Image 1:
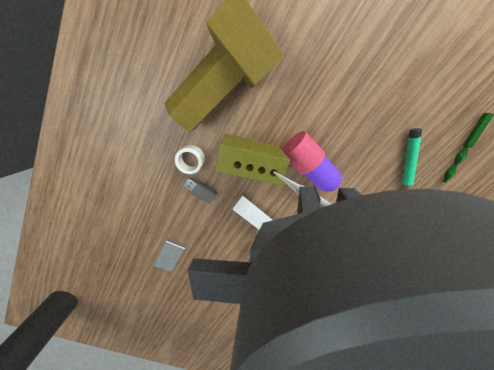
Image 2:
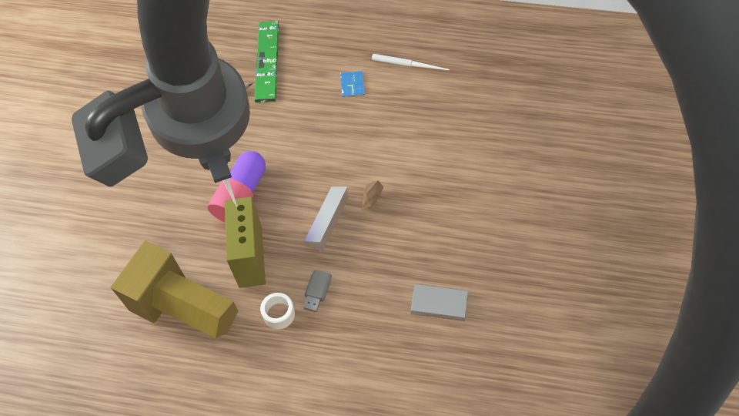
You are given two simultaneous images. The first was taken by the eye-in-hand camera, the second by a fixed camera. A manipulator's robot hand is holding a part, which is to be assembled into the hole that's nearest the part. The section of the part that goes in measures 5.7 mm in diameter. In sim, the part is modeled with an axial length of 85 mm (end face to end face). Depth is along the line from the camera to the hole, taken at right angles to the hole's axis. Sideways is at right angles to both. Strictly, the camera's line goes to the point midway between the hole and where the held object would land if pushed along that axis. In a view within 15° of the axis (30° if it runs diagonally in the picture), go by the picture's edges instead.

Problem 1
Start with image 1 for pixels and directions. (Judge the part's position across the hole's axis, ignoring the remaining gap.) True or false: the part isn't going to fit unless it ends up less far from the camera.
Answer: False

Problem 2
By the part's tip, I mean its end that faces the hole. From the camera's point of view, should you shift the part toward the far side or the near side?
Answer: The far side

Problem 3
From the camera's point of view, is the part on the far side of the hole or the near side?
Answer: The near side

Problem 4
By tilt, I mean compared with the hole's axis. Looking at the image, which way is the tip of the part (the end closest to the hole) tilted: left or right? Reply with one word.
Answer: left

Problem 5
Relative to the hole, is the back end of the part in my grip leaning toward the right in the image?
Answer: Yes

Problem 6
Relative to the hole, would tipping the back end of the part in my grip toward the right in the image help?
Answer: No
